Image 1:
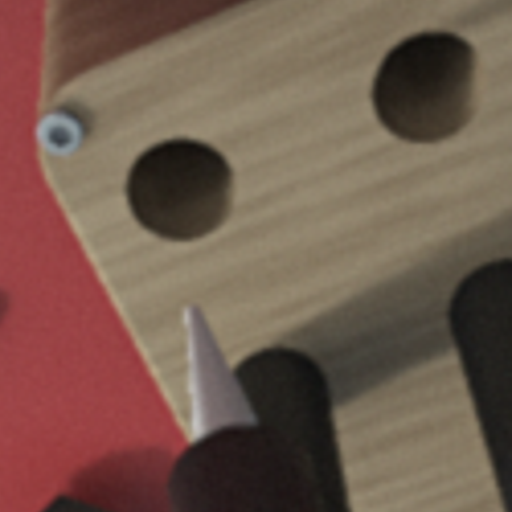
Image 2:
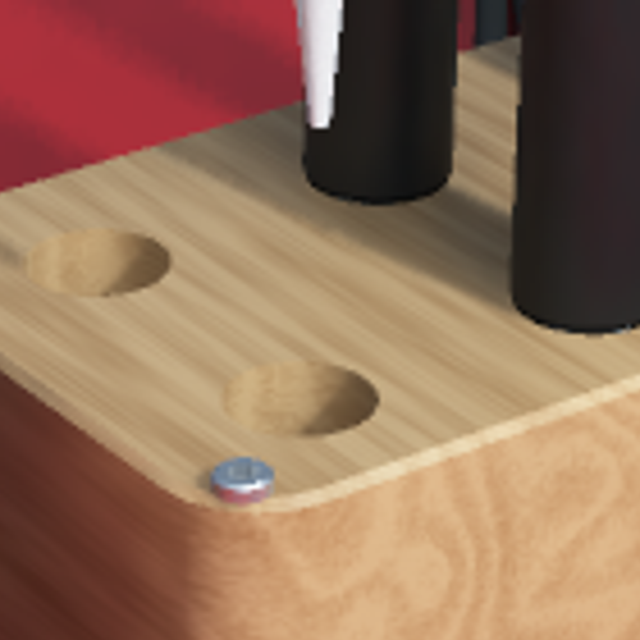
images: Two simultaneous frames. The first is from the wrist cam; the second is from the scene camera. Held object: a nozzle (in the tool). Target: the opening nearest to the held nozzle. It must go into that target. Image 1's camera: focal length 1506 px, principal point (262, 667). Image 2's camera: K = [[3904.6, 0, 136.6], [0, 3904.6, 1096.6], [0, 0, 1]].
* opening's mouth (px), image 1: (181, 190)
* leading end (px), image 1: (193, 311)
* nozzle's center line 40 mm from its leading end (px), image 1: (244, 500)
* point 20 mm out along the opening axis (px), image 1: (186, 261)
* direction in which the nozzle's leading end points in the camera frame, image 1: [-0.17, -0.70, 0.69]
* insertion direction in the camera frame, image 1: [-0.07, -0.70, 0.71]
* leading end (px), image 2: (319, 124)
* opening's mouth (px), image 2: (299, 398)
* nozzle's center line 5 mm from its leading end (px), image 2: (319, 74)
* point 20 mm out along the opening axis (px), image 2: (301, 219)
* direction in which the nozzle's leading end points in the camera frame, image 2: [0.03, 0.84, 0.54]
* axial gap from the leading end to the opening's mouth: 29.7 mm
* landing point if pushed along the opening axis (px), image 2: (316, 394)
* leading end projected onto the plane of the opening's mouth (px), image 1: (185, 202)
